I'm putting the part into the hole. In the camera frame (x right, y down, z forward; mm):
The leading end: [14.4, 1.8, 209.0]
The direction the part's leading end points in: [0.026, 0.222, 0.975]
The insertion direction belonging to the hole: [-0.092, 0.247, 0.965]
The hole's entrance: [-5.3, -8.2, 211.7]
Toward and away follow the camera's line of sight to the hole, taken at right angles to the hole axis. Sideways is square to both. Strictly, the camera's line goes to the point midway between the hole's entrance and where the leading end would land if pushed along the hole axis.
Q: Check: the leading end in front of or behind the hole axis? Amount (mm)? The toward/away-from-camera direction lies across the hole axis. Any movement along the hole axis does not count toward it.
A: in front, 2.0 mm

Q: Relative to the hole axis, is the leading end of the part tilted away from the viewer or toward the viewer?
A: away

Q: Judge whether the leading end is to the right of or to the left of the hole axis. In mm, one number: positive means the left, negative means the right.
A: -22.0

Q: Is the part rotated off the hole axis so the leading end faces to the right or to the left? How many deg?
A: right, 6°
